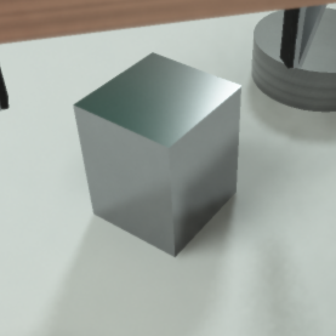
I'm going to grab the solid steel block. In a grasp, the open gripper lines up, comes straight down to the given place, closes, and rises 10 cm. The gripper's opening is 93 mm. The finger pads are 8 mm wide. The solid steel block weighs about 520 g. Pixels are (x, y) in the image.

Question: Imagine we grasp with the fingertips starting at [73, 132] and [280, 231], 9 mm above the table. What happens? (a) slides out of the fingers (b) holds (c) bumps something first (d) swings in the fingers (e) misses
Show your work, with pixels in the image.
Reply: Way in: clear.
The fingers overlap it by 38 mm from their tips.
Width at the pads: 36 mm
Once gripped, the pads press on it head-on.
Weight: about 520 g
Center of mass: [163, 153], 3 mm horizontally from the middle of where it's gripped
The pads can hold that.
Answer: b
